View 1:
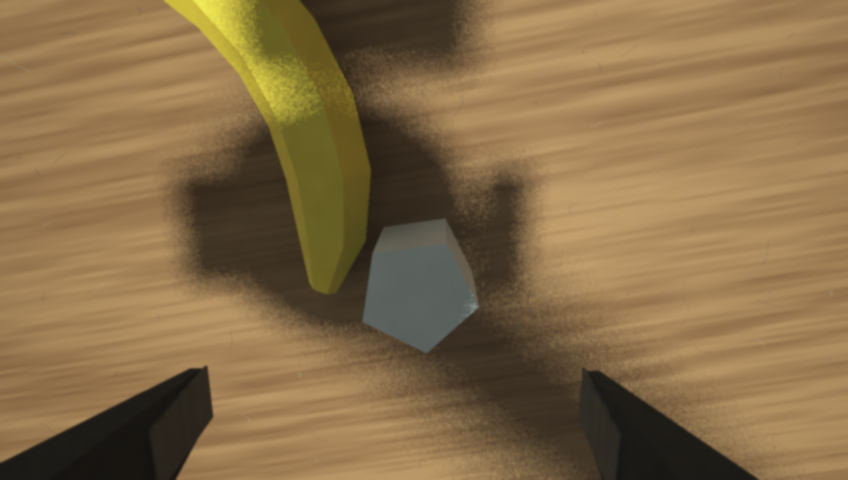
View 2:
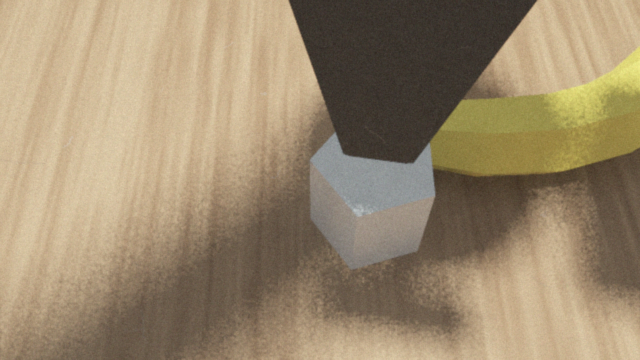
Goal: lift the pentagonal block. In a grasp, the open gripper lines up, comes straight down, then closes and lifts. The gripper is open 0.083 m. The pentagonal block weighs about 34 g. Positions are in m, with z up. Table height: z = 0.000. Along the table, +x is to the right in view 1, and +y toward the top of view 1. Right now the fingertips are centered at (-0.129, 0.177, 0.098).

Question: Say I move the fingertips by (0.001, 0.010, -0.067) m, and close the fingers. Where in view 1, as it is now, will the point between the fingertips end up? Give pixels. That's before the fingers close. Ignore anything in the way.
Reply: (412, 262)

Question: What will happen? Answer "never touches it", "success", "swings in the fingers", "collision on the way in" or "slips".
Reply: success
